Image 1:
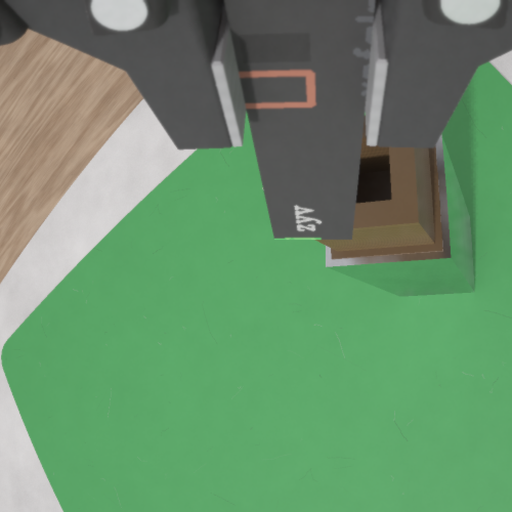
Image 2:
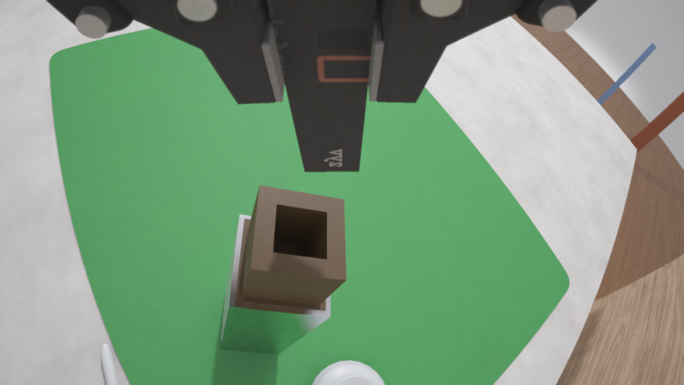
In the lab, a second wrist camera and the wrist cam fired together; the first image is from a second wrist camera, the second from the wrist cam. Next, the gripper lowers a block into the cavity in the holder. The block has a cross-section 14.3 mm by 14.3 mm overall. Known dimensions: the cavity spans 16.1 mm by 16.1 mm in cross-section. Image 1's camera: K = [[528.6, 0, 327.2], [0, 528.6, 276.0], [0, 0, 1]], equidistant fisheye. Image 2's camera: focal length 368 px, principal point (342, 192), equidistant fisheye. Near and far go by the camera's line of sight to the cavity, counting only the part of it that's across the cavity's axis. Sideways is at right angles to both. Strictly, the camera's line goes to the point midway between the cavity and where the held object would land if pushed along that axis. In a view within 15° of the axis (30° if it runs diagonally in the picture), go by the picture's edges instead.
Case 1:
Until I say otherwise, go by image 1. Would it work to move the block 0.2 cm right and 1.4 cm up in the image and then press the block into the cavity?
No. Swing the block's upper end 19 deg left and 13 deg down in the image, pivoting on its tip. Then make that move, and slide it straight in.
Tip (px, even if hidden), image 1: (313, 206)
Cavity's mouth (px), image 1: (356, 170)
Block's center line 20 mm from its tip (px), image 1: (310, 146)
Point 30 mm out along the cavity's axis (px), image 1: (310, 121)
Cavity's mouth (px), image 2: (301, 231)
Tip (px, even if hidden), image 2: (332, 148)
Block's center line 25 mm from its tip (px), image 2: (329, 95)
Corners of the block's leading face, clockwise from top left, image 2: (308, 127), (356, 127), (357, 171), (306, 171)
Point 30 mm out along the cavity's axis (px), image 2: (332, 174)
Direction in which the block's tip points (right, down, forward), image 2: [0.00, 0.35, 0.94]
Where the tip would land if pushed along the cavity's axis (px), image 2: (310, 192)
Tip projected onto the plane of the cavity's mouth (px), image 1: (348, 230)

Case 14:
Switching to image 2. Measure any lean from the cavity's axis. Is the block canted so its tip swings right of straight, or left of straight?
Right

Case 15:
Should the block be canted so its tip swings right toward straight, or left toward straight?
Left
